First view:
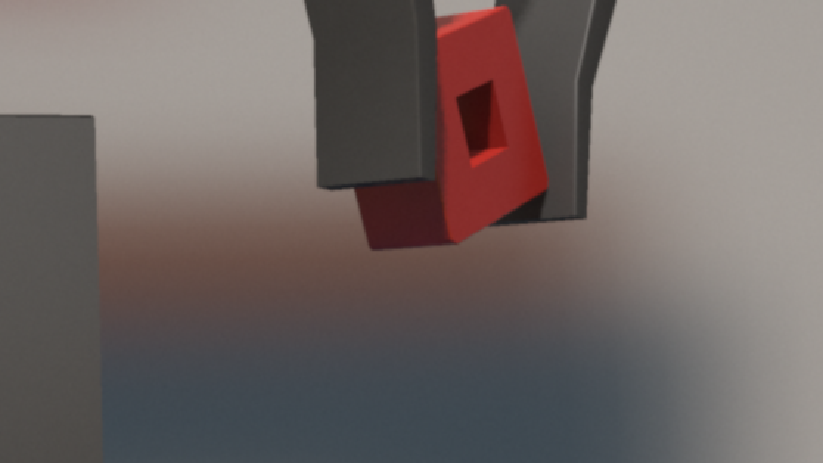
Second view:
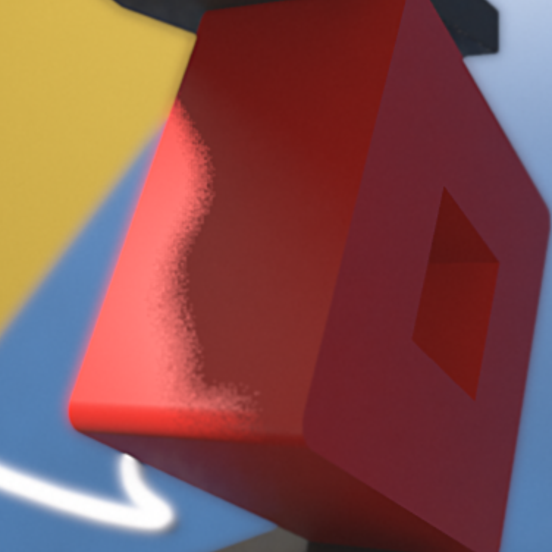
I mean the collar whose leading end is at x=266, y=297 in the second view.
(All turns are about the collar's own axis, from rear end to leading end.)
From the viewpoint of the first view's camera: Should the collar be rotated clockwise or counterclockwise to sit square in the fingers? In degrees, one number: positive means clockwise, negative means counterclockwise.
25

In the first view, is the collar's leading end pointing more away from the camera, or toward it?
toward
